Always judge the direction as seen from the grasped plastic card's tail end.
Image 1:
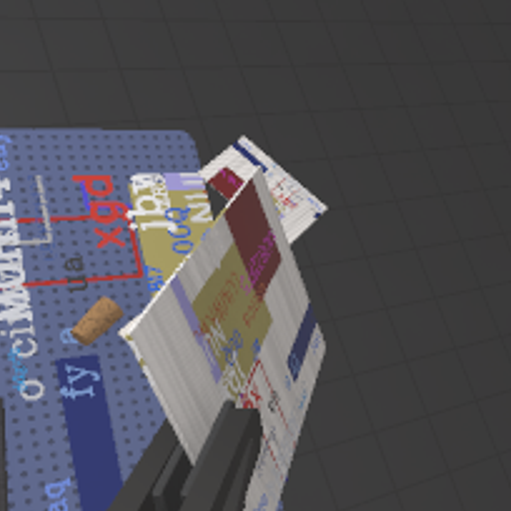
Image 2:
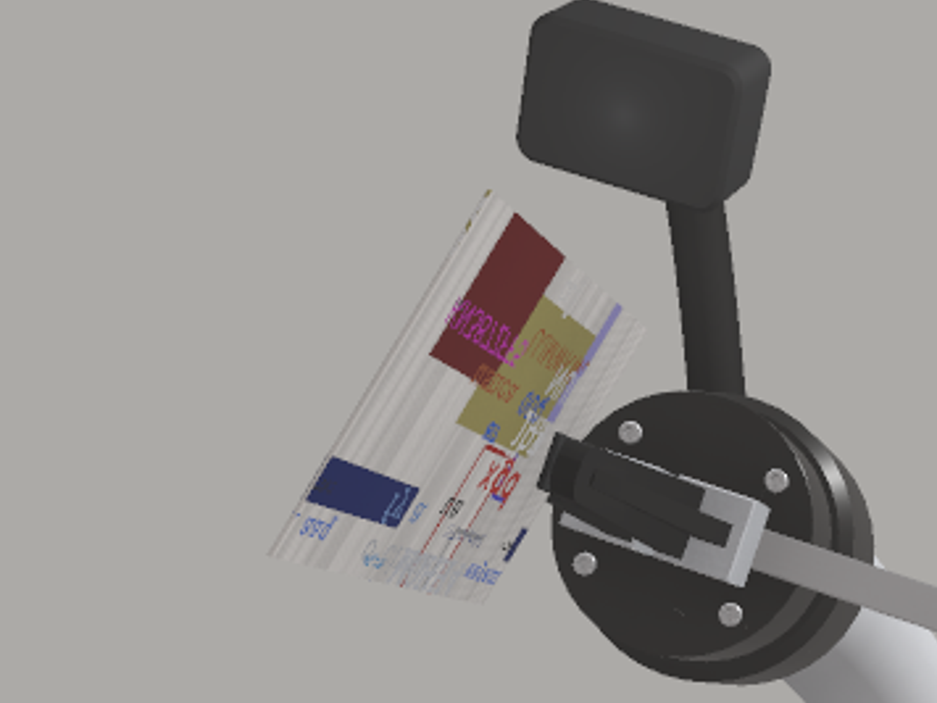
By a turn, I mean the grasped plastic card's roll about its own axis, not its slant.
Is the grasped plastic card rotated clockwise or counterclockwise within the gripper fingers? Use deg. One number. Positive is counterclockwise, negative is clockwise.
12
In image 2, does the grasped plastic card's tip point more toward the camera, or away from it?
toward
